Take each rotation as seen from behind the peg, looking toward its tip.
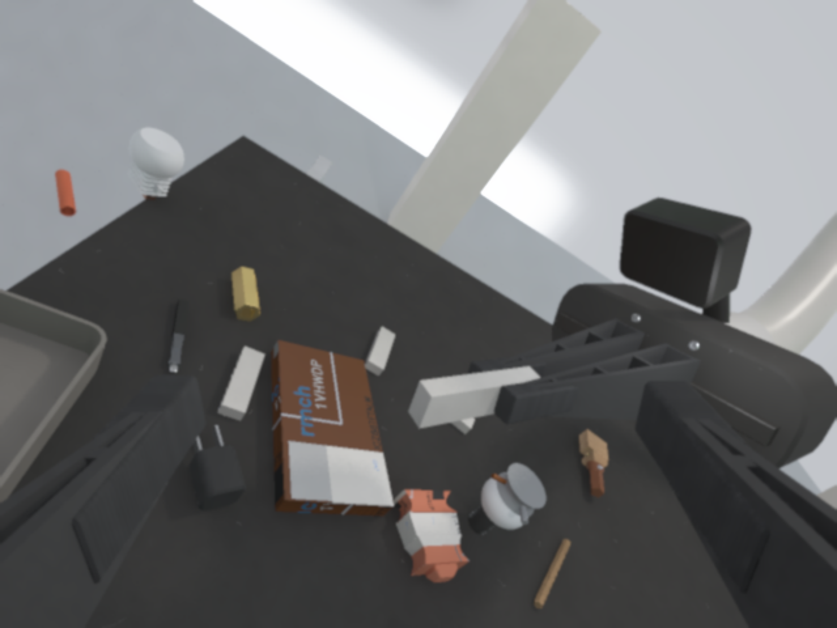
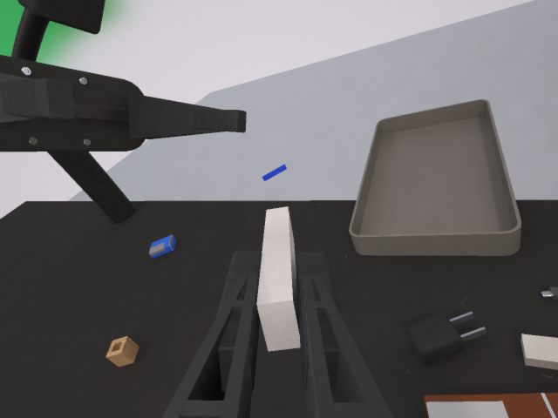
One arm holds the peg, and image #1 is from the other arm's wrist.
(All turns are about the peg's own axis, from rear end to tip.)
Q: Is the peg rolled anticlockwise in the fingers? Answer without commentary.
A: yes
